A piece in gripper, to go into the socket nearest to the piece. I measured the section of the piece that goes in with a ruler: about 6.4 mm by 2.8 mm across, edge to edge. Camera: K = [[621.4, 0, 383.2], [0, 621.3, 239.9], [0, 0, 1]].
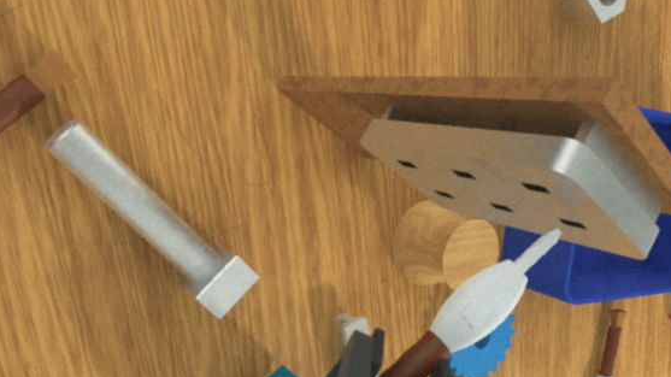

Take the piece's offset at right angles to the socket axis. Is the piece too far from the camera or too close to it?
Too close to the camera, by 3.4 mm.
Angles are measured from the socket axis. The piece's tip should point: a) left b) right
a
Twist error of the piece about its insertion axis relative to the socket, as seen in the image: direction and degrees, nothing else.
counterclockwise 38°
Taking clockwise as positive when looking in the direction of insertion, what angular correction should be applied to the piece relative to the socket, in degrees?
38°
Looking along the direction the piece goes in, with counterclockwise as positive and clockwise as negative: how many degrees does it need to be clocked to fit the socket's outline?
-38°
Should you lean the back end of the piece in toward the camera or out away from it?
away
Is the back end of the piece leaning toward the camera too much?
Yes
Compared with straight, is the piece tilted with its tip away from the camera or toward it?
It's tilted with its tip away from the camera.
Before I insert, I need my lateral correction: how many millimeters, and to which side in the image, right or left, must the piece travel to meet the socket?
2.5 mm, right
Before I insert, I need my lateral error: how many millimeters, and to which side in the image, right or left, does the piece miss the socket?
2.5 mm, left
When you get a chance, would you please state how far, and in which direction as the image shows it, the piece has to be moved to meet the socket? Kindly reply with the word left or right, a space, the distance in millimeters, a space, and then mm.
right 2.5 mm
